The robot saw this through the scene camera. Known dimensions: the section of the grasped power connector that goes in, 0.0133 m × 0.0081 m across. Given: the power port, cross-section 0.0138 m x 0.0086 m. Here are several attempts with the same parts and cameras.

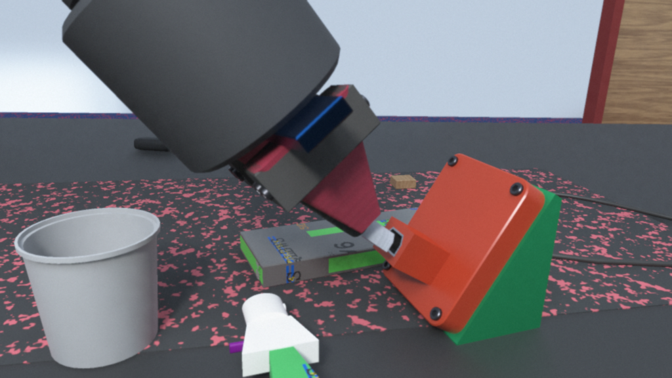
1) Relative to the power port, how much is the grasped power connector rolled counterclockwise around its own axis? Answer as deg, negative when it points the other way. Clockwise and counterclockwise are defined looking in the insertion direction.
7.9

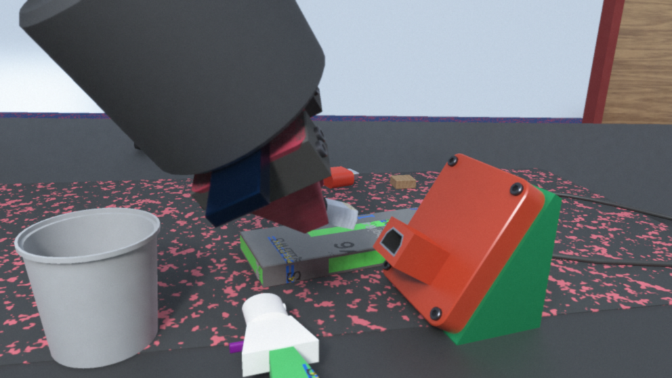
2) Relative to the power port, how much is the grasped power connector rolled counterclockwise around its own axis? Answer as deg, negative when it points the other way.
0.3
